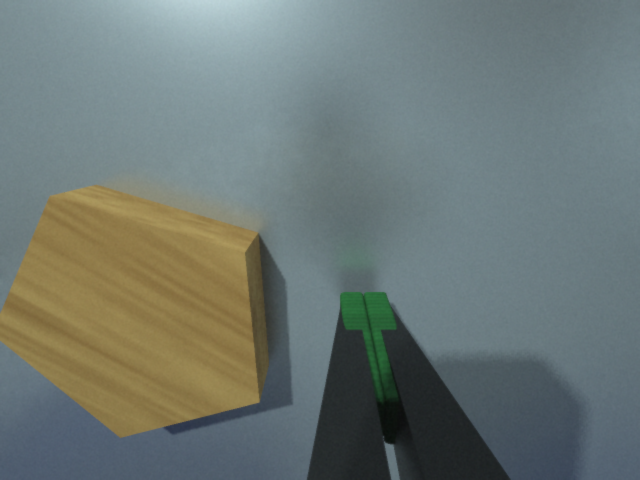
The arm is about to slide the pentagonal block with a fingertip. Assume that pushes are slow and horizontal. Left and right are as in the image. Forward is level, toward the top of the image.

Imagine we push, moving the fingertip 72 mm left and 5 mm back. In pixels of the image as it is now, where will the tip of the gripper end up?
[135, 318]

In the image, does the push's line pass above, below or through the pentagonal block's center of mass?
Through it

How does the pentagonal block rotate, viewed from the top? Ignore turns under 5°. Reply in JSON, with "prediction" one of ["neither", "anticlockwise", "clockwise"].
{"prediction": "neither"}

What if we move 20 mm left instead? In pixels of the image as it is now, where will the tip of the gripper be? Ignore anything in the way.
[297, 307]

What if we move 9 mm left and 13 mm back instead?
[334, 343]
